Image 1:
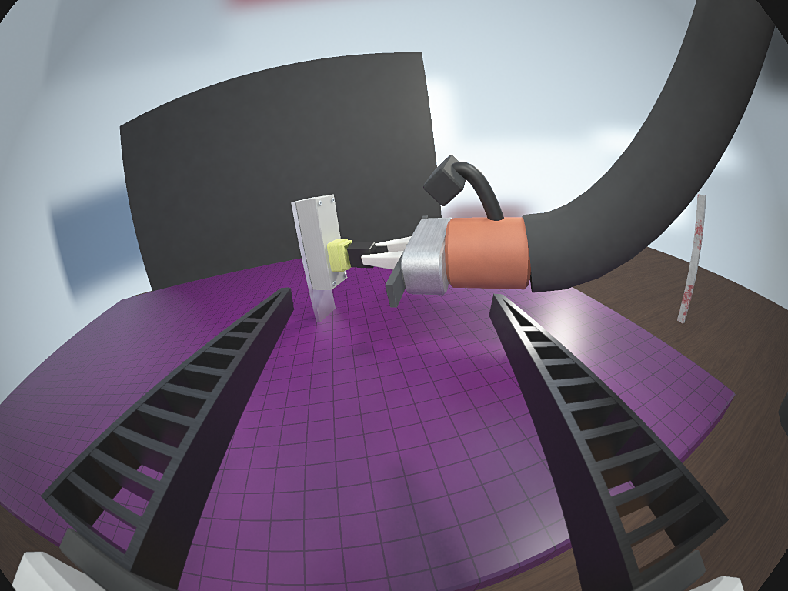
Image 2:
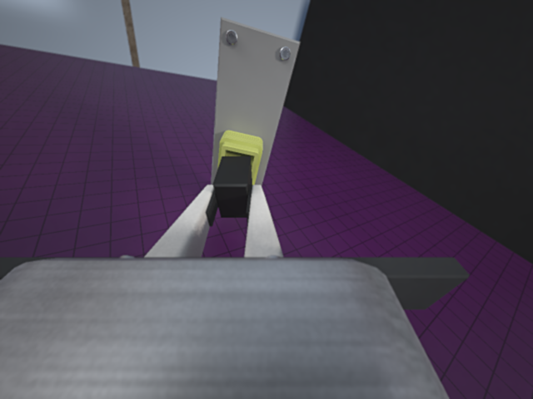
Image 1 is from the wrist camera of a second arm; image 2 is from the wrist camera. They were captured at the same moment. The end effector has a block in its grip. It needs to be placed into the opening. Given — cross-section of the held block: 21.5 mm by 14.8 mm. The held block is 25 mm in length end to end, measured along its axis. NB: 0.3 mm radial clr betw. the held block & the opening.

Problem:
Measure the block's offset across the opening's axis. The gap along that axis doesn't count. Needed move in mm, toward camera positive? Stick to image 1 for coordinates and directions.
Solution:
1 mm

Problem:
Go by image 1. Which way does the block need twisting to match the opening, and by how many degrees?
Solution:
Clockwise, 13.3°
